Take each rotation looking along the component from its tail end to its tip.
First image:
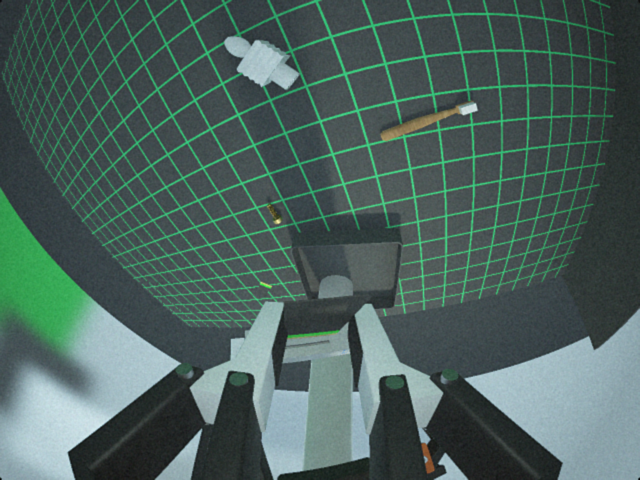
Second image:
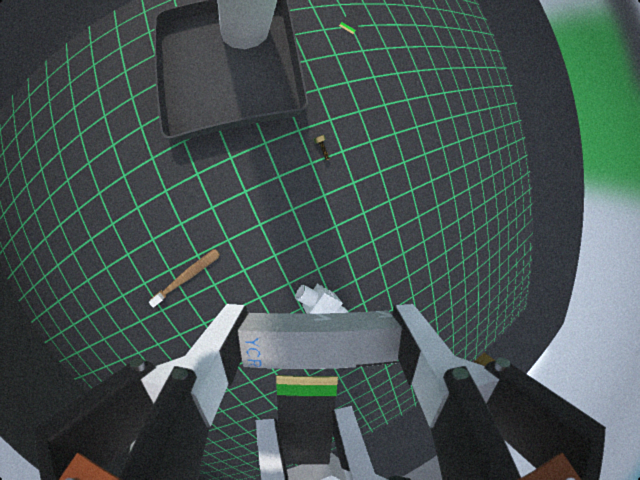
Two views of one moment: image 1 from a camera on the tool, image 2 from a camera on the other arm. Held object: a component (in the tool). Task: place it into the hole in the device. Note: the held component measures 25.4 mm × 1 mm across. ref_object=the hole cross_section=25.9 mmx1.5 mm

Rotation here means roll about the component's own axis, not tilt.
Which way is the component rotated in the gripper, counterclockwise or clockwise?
counterclockwise
